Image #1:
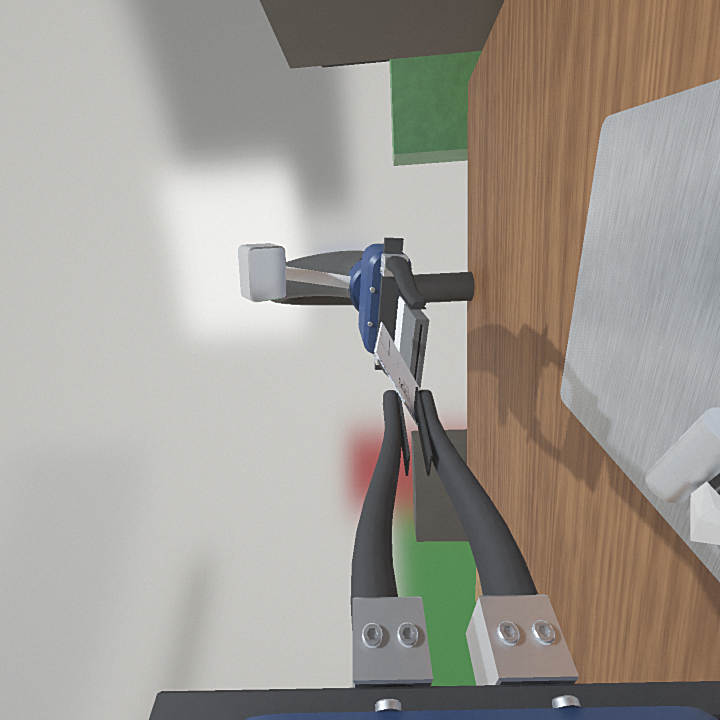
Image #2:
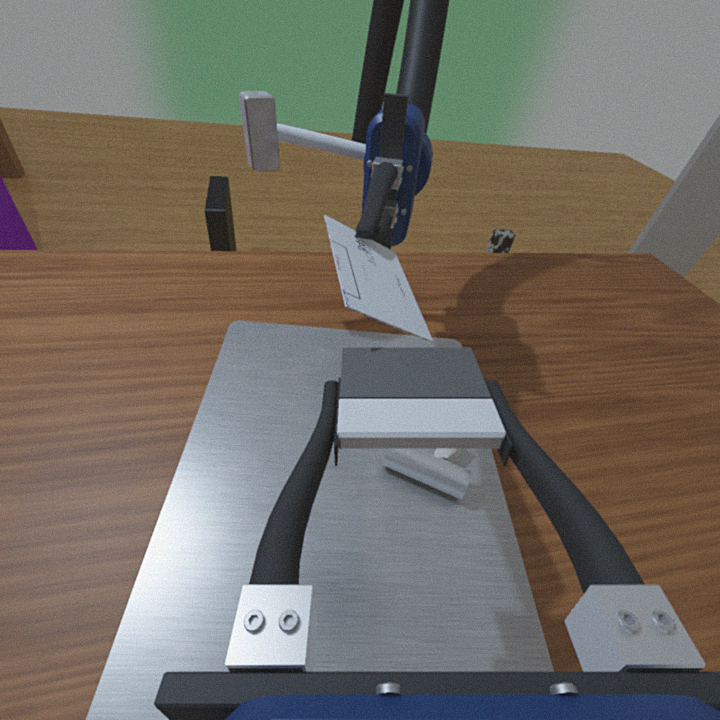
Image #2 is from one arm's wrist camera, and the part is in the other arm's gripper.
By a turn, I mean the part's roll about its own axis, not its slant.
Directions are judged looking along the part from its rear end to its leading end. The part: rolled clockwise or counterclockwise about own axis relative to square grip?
counterclockwise
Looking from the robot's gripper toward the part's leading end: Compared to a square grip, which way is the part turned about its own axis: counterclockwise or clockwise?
counterclockwise
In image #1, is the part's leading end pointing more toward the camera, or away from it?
away
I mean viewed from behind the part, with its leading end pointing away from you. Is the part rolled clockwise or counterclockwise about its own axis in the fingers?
counterclockwise
